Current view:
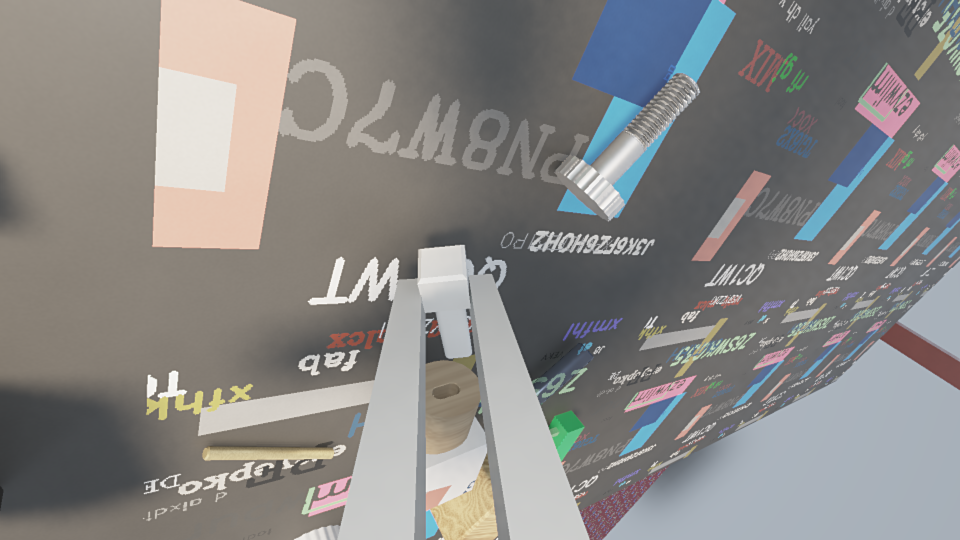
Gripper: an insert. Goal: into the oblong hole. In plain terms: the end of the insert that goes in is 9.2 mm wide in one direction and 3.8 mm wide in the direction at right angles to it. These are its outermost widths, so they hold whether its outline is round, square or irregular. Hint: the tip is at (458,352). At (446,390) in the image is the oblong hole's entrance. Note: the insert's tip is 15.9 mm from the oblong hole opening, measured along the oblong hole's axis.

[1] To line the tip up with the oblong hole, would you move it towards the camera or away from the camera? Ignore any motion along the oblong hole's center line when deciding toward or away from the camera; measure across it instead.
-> towards
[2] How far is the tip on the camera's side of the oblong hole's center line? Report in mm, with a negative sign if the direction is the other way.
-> -3.4
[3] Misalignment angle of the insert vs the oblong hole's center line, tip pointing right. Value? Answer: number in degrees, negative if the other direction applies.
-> 14
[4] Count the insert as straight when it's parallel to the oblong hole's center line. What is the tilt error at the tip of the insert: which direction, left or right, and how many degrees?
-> Right, 14°
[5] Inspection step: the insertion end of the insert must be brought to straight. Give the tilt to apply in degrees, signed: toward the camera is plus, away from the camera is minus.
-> 16°
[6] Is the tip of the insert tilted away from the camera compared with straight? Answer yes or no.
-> yes
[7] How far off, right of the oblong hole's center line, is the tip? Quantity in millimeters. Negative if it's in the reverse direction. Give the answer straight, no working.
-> 0.5
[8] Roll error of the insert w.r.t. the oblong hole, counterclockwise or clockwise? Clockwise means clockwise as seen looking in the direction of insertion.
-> clockwise
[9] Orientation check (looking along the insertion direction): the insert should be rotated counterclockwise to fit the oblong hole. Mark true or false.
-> True
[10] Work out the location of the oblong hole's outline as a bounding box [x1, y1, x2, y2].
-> [432, 382, 459, 398]
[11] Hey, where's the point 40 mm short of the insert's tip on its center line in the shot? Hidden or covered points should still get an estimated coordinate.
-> (443,274)
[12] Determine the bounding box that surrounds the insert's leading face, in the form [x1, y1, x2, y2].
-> [445, 347, 471, 358]
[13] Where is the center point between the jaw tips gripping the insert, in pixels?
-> (446,292)
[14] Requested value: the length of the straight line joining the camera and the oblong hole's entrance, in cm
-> 16.7 cm
